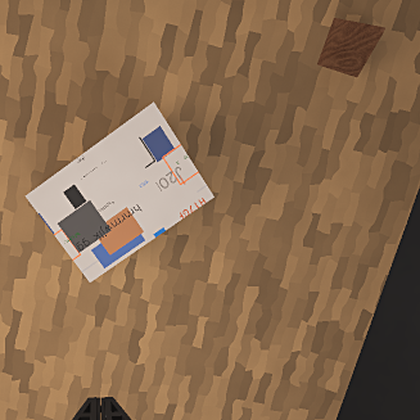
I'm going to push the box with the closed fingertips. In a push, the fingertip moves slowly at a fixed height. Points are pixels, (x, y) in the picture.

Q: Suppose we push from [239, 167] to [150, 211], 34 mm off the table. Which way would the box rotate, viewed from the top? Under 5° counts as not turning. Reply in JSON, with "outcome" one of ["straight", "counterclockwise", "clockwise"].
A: {"outcome": "clockwise"}
